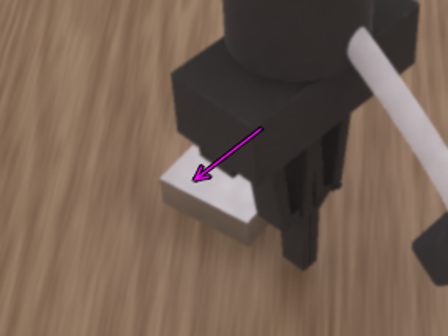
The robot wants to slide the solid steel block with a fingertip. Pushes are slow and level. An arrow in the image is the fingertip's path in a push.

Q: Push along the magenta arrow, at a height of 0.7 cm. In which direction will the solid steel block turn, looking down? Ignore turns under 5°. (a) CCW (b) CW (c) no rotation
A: a
